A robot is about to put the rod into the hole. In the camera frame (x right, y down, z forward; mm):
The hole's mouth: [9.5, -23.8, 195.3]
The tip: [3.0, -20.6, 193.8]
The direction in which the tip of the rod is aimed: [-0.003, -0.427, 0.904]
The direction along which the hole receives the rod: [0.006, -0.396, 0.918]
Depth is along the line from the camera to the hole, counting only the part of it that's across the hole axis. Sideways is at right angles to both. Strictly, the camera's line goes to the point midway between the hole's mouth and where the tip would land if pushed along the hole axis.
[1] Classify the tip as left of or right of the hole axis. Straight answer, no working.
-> left
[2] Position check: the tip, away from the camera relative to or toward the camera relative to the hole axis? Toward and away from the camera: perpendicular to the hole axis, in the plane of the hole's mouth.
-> away
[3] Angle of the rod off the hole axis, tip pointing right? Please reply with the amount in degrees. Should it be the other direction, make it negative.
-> 0
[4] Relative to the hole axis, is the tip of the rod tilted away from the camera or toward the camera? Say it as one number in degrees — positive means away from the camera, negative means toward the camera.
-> -2
